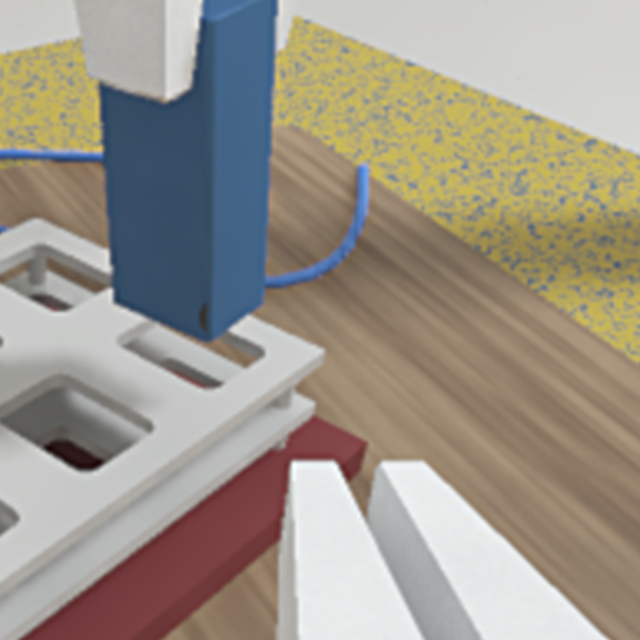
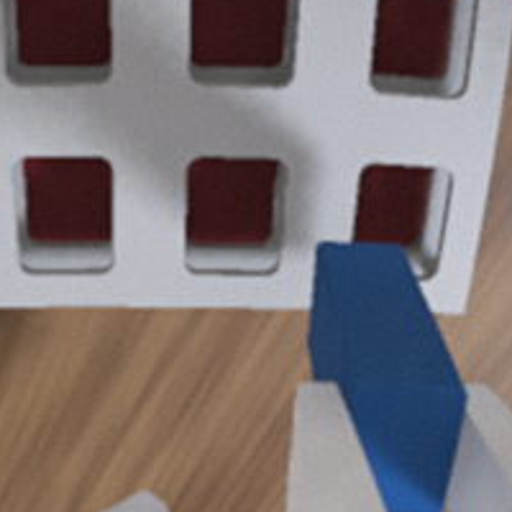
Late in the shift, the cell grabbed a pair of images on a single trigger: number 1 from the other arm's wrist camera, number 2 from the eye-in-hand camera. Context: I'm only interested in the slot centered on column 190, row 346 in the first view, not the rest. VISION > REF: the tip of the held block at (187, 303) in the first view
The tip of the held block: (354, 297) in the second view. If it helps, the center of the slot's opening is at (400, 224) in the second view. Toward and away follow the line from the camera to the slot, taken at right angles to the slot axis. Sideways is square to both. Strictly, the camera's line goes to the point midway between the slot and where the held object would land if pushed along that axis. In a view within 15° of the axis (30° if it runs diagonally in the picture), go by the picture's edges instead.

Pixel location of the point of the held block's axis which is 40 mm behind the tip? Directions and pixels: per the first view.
(185, 99)
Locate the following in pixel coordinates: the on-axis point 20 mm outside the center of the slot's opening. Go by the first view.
(197, 264)
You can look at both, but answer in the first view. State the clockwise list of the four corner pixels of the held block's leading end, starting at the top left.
(112, 303), (168, 266), (264, 303), (208, 344)
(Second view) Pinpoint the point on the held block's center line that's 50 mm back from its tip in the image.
(392, 431)
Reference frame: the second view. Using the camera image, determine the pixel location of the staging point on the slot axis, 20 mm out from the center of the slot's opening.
(422, 263)
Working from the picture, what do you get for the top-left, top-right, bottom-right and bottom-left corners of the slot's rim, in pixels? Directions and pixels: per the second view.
(360, 161), (456, 168), (436, 282), (346, 278)
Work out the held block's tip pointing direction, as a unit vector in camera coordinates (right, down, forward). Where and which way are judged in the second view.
[0.07, -0.56, 0.83]
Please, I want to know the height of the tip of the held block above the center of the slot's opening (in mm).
20 mm
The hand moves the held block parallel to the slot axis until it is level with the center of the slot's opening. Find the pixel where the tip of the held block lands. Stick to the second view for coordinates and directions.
(338, 255)
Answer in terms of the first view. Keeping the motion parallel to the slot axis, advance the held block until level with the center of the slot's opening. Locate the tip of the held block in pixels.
(180, 387)
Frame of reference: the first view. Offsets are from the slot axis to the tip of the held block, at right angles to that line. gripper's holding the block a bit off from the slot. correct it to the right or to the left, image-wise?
to the right
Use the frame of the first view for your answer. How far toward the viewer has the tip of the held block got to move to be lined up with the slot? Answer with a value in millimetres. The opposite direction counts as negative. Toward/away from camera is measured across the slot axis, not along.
-16
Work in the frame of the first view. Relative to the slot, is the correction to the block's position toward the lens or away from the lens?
Away from the lens
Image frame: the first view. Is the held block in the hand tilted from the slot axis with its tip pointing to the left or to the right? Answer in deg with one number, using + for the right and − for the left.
+5
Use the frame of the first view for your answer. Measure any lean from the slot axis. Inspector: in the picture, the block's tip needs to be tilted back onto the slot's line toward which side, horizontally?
Left
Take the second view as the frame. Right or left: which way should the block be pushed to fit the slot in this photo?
It should be pushed to the right.
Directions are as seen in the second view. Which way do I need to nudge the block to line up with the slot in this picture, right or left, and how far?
Right, 16 mm
